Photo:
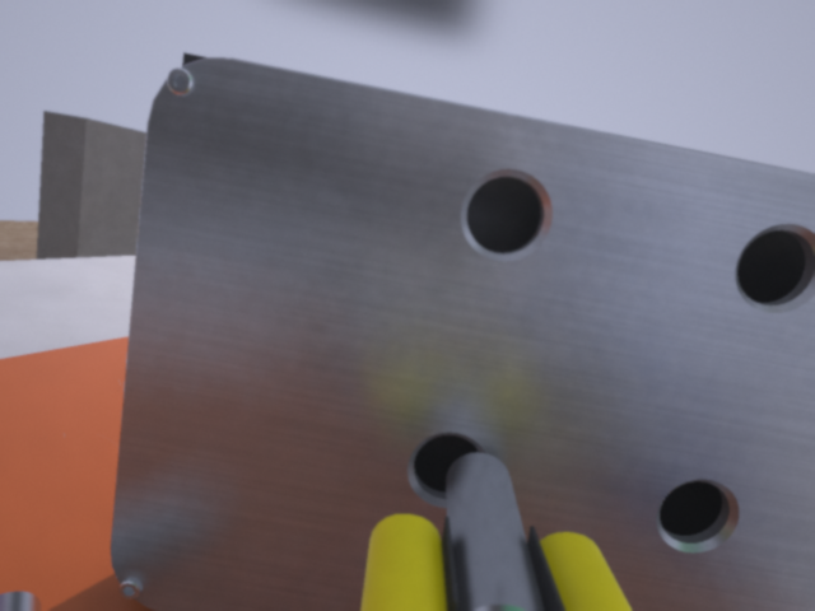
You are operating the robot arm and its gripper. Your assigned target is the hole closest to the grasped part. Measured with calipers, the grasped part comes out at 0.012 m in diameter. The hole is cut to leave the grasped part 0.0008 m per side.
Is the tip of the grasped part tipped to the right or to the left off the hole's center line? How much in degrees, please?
Right, 3°
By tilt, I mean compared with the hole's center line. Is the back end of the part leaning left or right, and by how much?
Left, 3°
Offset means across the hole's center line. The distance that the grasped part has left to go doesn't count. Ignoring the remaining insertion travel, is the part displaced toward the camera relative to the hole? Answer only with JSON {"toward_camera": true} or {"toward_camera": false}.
{"toward_camera": false}
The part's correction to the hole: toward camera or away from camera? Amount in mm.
Toward camera, 2 mm.
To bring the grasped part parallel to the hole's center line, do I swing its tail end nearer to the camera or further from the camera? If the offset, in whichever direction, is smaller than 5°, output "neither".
neither
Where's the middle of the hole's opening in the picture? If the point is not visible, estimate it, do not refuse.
[448, 470]
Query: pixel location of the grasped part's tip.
[477, 479]
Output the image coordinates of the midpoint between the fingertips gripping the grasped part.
[484, 550]
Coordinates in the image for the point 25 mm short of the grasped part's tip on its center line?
[492, 585]
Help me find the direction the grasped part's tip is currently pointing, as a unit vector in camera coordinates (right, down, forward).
[0.07, -0.19, 0.98]
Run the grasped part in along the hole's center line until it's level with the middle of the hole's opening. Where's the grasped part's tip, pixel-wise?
[476, 475]
